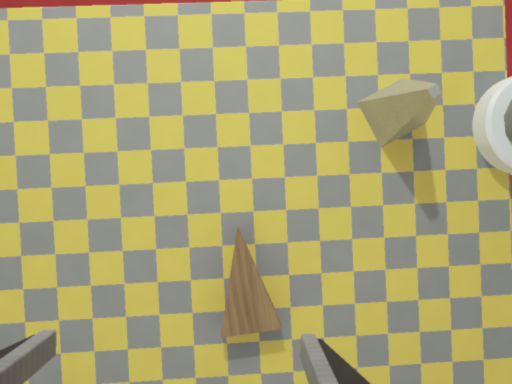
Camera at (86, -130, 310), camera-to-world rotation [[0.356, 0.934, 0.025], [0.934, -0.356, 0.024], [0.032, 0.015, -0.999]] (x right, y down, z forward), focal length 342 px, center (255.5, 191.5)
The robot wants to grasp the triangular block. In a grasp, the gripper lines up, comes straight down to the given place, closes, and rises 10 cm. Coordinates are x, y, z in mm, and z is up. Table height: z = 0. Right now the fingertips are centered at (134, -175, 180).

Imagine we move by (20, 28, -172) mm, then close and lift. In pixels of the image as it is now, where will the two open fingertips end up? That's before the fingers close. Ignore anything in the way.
(202, 262) and (306, 265)

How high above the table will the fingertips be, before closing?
8 mm

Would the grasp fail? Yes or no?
No

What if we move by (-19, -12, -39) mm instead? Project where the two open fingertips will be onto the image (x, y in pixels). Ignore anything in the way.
(62, 278) and (251, 282)

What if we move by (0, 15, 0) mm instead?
(95, 327) and (337, 331)

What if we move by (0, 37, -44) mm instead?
(174, 276) and (353, 279)

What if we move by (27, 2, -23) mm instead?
(112, 373) and (316, 375)

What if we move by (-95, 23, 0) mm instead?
(20, 84) and (268, 93)
